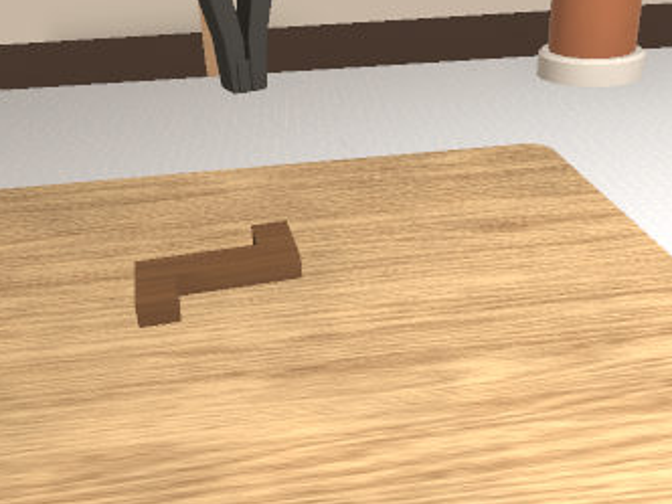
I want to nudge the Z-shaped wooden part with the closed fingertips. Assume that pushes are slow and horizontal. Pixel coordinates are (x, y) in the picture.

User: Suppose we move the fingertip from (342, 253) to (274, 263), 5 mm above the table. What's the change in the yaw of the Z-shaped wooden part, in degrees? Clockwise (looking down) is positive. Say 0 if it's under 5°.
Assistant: 0
